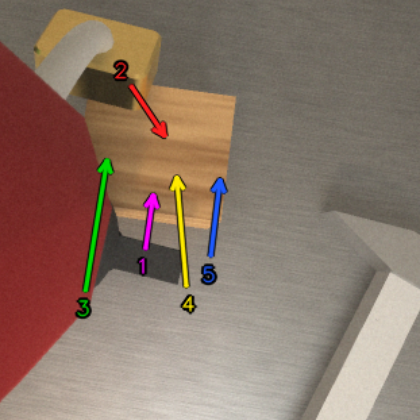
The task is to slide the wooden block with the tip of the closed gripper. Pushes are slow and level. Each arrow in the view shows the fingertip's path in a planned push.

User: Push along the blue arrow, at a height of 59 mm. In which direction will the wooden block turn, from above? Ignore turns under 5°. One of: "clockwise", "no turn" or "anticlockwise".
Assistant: anticlockwise
